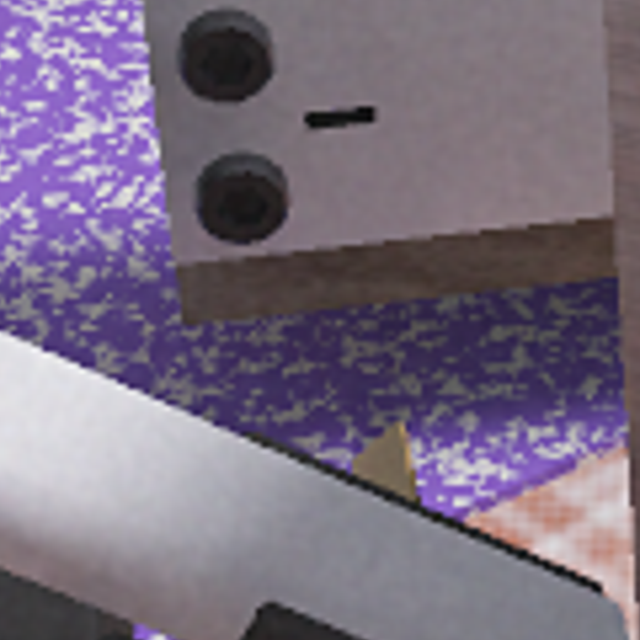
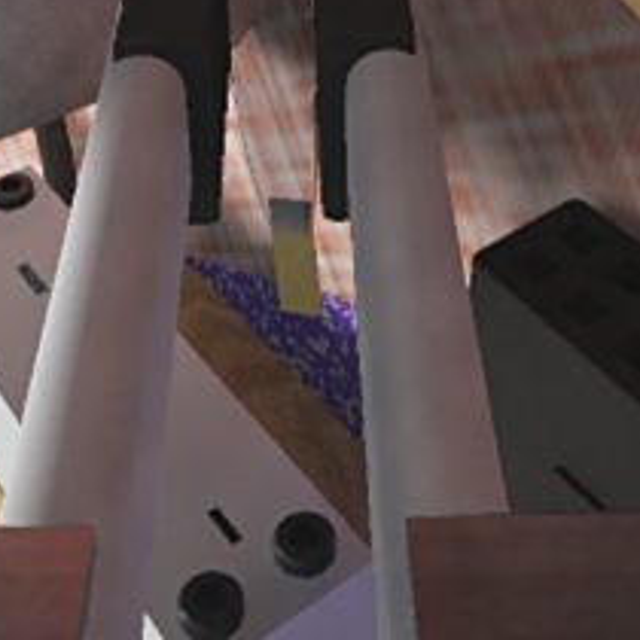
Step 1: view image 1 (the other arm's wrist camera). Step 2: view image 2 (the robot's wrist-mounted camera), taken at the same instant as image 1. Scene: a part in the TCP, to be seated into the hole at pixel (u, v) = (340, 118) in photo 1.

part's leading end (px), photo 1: x=377, y=443
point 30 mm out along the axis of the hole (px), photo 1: x=374, y=358
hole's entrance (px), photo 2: x=224, y=525
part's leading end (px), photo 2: x=301, y=311
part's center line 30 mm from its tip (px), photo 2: x=275, y=71
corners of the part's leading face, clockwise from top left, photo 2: x=282, y=305, x=322, y=311, x=320, y=316, x=281, y=310
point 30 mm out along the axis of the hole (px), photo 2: x=210, y=313
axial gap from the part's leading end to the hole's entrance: 24.2 mm
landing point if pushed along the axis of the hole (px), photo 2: x=306, y=475
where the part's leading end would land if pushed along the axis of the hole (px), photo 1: x=351, y=246

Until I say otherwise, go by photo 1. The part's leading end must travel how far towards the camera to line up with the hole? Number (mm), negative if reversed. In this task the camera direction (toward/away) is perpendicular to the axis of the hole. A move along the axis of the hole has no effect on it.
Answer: 10.9

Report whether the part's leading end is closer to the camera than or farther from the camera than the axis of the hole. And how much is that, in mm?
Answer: farther, 10.9 mm

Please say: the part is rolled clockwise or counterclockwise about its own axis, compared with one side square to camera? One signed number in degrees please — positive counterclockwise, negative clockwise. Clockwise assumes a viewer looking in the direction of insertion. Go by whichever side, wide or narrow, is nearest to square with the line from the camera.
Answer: 34

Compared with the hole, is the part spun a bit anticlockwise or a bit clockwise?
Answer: anticlockwise

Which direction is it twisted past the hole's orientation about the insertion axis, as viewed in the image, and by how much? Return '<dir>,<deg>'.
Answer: counterclockwise,38
